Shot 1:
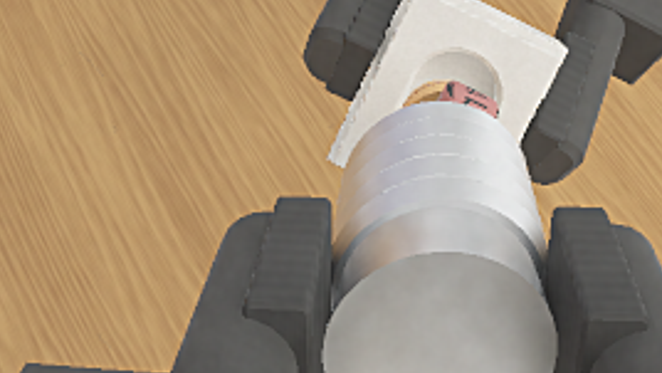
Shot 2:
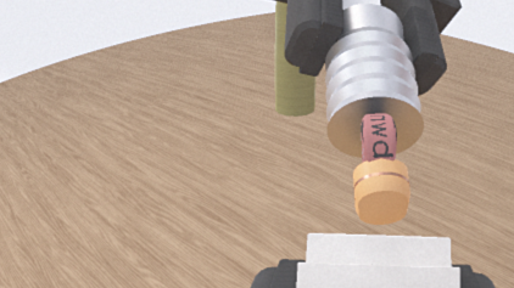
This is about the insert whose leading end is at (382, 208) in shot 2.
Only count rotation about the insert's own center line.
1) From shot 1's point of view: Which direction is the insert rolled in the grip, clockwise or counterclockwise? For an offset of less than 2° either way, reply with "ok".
clockwise

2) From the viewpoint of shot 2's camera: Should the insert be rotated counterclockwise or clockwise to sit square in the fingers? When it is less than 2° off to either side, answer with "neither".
clockwise
